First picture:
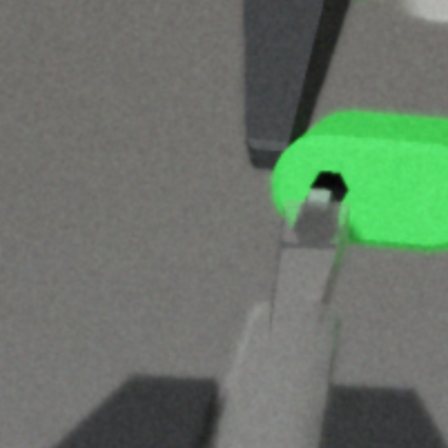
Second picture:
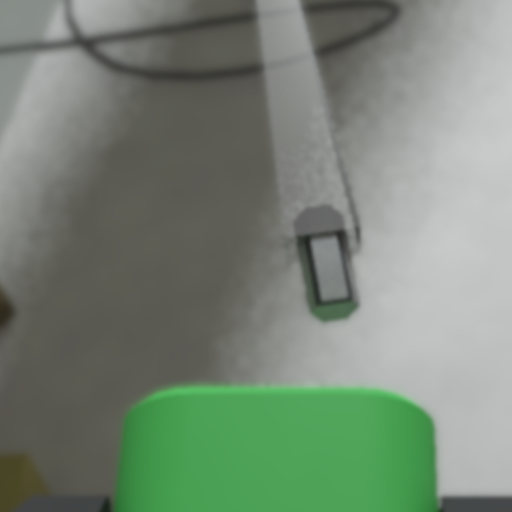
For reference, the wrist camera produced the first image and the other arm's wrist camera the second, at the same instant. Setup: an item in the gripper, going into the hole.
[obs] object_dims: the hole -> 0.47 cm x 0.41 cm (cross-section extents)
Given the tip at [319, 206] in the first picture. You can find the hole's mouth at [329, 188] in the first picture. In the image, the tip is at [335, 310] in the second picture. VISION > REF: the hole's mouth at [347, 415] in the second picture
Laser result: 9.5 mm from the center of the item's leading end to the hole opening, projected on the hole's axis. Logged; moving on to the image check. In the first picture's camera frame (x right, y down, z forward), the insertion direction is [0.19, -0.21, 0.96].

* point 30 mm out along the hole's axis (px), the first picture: [258, 264]
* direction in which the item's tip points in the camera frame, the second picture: [0.17, 0.84, -0.51]
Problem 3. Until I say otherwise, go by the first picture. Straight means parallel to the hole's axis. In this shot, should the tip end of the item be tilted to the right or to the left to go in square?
It should be tilted to the right.
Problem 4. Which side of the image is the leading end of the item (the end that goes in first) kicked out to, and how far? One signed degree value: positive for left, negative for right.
10°
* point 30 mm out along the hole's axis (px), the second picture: [349, 123]
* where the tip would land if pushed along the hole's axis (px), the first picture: [338, 186]
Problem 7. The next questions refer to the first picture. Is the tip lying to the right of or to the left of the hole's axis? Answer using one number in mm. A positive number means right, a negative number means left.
1.1
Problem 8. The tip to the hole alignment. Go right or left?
left
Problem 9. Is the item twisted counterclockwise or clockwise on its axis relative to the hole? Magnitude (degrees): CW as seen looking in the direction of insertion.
0°
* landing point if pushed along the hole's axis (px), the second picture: [334, 413]
